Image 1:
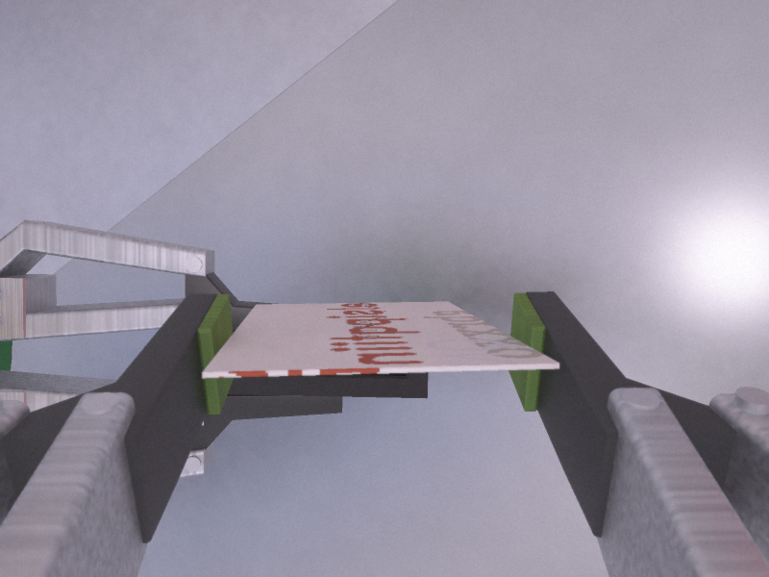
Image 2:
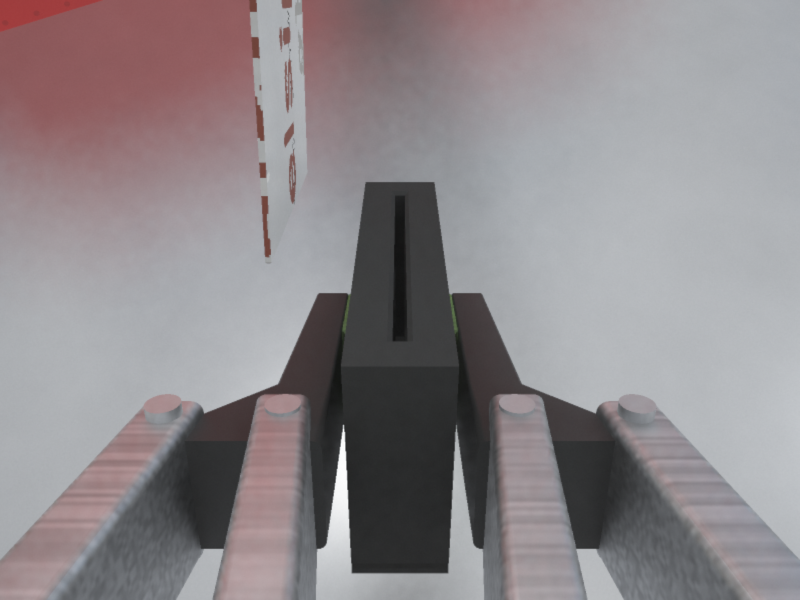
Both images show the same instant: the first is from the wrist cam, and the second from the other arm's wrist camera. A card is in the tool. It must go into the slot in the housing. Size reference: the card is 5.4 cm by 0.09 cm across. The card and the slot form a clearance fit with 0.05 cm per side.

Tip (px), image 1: (353, 304)
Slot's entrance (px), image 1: (310, 371)
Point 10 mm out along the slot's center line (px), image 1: (307, 378)
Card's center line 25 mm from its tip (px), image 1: (359, 316)
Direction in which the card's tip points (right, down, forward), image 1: [-0.10, -0.09, 0.99]
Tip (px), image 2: (290, 209)
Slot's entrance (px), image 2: (400, 249)
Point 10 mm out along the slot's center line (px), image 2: (400, 192)
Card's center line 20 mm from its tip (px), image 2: (285, 94)
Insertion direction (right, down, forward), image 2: [0.00, 0.87, 0.49]
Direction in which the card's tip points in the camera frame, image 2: [-0.03, 0.91, 0.41]
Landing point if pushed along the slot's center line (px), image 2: (291, 222)
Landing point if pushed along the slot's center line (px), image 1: (353, 303)
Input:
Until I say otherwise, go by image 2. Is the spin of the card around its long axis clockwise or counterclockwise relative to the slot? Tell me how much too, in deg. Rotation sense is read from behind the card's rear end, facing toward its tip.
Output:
2° counterclockwise
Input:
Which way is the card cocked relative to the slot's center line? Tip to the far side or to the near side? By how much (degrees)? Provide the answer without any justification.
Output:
5° to the near side
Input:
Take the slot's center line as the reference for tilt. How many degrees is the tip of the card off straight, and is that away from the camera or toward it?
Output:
5°, toward the camera
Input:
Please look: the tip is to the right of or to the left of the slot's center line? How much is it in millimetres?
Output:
19 mm left
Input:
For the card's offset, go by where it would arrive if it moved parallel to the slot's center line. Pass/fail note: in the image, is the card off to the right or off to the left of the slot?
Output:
Off to the left
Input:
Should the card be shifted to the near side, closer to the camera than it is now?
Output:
Yes
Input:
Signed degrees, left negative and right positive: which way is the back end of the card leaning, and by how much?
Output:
+2°
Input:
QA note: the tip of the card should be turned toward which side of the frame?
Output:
Right
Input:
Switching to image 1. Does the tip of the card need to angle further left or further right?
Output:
Further right
